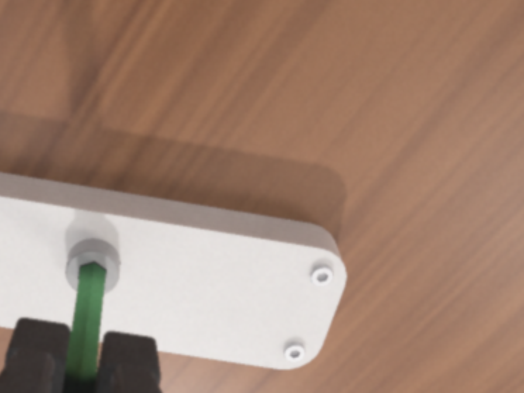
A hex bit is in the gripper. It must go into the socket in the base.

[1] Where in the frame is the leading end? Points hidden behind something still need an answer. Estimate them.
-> x=92, y=274
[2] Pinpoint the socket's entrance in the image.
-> x=92, y=274
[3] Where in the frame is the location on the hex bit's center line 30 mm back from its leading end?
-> x=81, y=366
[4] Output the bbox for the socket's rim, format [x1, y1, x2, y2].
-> [77, 261, 107, 287]
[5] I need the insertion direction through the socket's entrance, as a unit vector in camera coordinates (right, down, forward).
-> [0.04, -0.58, 0.82]
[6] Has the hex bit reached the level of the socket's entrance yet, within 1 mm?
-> Yes
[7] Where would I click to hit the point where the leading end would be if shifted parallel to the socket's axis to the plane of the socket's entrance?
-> x=92, y=274
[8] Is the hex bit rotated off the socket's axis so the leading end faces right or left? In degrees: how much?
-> 0°
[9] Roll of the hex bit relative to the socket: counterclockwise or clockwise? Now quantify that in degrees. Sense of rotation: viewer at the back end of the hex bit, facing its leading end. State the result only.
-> 0°
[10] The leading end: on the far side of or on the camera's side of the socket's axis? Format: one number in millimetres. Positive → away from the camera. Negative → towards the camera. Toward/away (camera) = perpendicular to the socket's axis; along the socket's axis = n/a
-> 0
